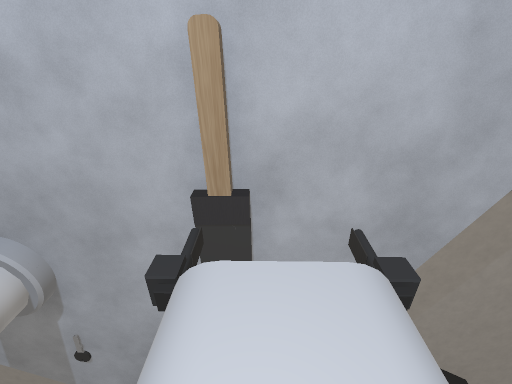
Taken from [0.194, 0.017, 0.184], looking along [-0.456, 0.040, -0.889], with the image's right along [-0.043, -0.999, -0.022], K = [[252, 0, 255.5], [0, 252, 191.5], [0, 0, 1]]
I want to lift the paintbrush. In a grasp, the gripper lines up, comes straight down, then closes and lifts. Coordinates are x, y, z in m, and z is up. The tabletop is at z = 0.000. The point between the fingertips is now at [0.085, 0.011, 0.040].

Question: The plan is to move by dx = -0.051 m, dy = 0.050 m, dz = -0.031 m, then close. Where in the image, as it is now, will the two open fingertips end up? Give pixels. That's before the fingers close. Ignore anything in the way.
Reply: [163, 261] and [276, 262]

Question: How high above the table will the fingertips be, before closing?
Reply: 0.009 m

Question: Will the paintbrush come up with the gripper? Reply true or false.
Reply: true

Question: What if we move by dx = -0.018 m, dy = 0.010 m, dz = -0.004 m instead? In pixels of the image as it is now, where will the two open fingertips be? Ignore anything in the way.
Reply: [194, 251] and [331, 252]
